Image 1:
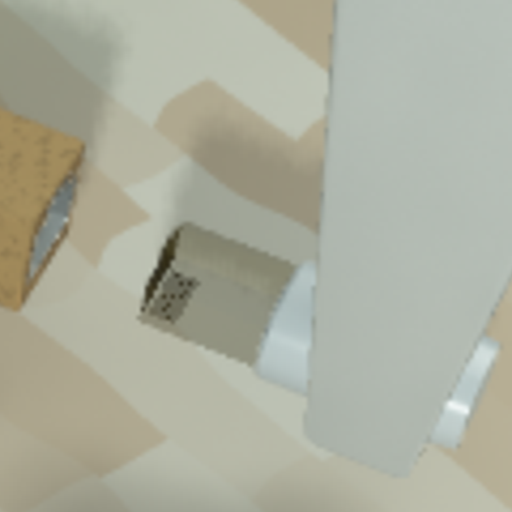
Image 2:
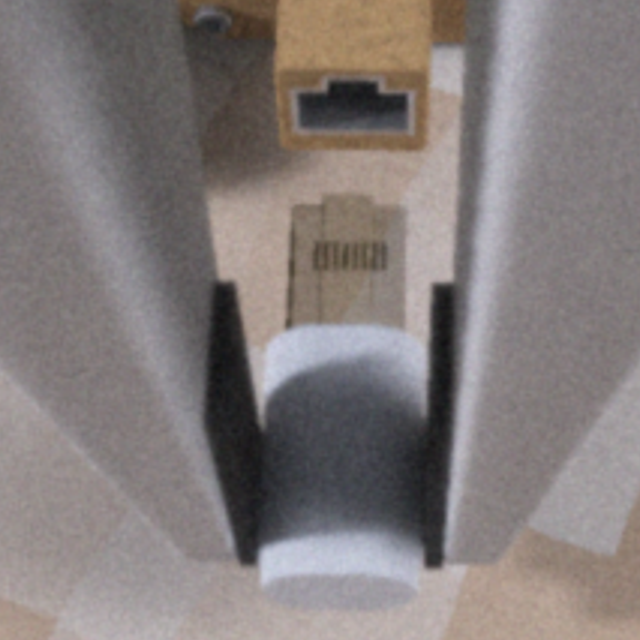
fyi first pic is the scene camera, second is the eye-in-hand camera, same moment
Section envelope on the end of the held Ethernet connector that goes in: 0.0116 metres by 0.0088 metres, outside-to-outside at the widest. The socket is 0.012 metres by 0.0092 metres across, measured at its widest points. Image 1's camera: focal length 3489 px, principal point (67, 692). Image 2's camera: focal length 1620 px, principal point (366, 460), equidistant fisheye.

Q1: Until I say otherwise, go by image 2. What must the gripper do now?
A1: It's lined up and straight, so slide it straight in.
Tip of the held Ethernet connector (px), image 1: (160, 270)
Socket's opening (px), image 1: (52, 227)
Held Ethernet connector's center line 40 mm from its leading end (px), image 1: (477, 396)
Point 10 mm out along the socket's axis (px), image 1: (129, 258)
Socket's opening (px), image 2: (353, 111)
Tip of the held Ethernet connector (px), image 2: (350, 221)
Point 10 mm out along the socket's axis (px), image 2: (350, 189)
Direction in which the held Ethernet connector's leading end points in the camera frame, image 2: [0.02, -0.92, 0.40]
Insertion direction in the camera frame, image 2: [0.02, -0.92, 0.40]
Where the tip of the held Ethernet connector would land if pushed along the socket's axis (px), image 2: (353, 111)
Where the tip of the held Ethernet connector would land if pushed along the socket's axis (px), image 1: (52, 227)
